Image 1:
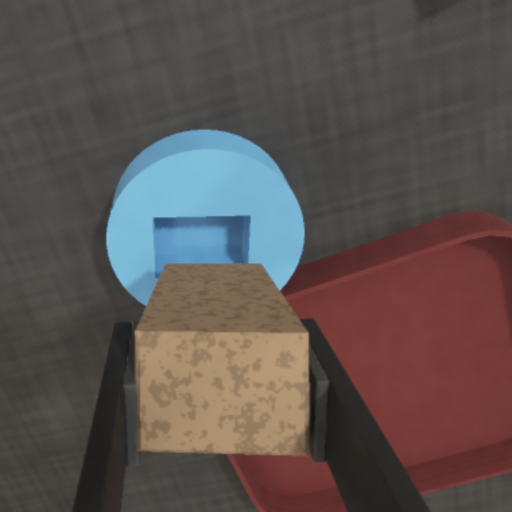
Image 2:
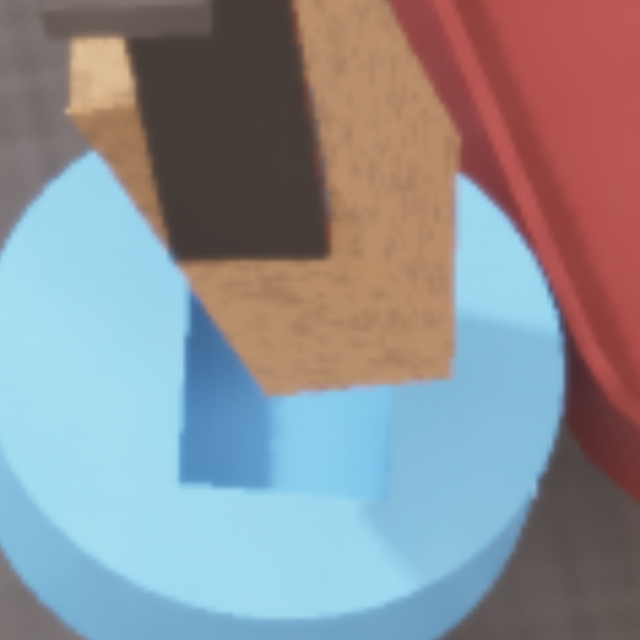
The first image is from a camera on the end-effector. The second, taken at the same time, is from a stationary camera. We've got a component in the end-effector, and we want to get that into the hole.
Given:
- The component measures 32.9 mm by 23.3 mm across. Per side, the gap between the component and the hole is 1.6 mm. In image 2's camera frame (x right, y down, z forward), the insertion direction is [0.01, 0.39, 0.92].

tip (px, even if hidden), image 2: (366, 270)
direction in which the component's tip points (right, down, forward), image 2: [0.40, 0.34, 0.85]

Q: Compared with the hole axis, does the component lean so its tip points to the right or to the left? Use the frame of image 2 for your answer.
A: right

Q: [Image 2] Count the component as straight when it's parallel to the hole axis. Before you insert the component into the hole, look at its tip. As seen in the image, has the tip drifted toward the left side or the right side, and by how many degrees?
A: The right side, 22 degrees
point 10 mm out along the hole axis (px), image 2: (298, 328)
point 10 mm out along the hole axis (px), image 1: (203, 262)

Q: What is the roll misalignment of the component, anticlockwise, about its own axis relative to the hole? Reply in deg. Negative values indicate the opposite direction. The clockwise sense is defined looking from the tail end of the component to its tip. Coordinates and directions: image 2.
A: 0
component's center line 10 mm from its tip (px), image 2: (344, 235)
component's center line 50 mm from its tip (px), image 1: (217, 344)

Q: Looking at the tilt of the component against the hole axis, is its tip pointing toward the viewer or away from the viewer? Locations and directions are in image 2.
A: away

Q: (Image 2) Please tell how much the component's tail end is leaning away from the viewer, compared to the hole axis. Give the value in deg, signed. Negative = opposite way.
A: -8
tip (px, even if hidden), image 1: (213, 296)

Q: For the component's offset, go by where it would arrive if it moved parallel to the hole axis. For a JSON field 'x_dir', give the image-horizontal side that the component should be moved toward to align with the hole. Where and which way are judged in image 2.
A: left

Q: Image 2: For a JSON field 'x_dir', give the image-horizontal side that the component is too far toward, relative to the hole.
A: right
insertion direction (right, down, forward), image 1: [0.00, -0.41, 0.91]

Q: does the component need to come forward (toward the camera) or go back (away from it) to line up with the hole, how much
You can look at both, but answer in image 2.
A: forward, 4.1 mm

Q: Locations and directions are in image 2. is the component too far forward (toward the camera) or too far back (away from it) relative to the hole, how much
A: too far back, 4.1 mm
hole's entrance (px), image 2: (288, 366)
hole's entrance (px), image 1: (201, 247)
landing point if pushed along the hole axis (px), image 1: (208, 263)
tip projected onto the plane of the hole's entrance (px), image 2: (343, 351)
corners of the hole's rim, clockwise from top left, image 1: (152, 217), (250, 215), (247, 276), (155, 278)
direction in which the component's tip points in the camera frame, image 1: [0.07, -0.02, 1.00]
